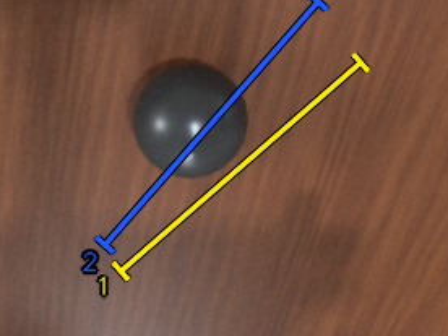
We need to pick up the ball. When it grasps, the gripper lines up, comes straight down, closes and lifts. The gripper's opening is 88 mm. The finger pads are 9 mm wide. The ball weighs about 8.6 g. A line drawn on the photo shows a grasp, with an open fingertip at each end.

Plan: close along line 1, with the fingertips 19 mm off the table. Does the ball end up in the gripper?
No.
